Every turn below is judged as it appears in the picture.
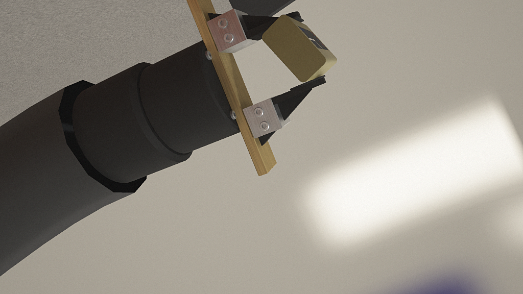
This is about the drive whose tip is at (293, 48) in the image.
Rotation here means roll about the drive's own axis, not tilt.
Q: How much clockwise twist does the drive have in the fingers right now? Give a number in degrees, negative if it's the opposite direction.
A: -21

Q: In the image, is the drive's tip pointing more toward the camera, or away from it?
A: Toward
